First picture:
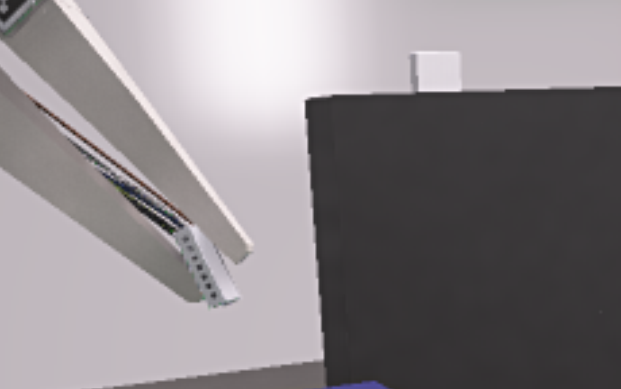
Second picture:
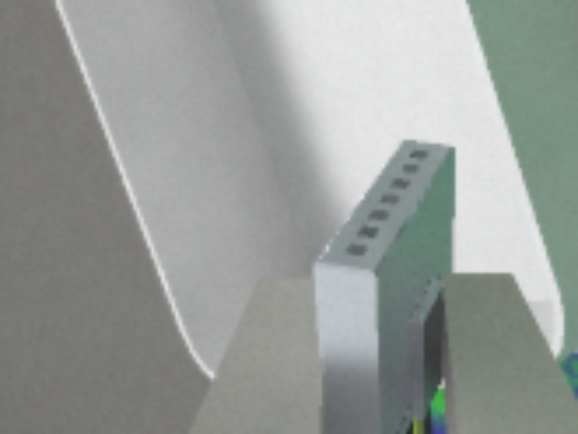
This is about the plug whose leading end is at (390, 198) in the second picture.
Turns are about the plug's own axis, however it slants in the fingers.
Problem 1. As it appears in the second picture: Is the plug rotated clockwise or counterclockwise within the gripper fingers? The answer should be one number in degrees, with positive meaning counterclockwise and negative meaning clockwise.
-20
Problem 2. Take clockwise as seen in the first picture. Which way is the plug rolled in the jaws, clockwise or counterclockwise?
Clockwise
